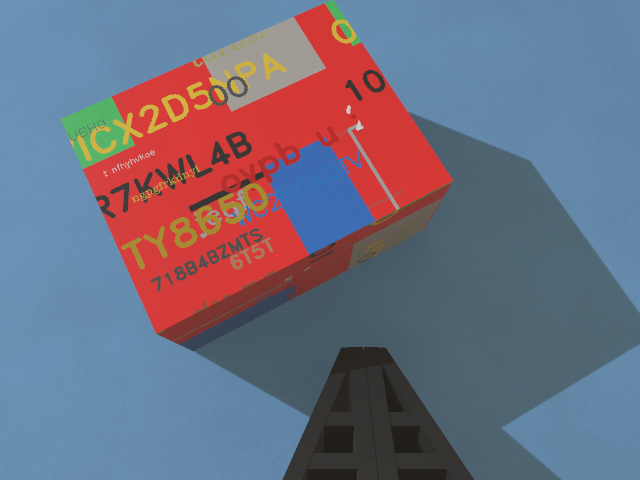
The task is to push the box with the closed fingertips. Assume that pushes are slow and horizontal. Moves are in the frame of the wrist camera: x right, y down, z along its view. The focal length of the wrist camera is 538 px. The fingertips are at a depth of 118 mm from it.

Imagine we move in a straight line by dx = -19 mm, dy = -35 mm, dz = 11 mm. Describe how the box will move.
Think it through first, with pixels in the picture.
The push goes from (361, 372) to (277, 216).
In the picture, it goes mostly up.
The center of mass is at (261, 180). Projected to the push's height, it's at (264, 195).
The push's line passes through the center of mass.
Pushing up, through the center of mass, slides it with almost no turn.
Answer: It slides along with almost no turn.
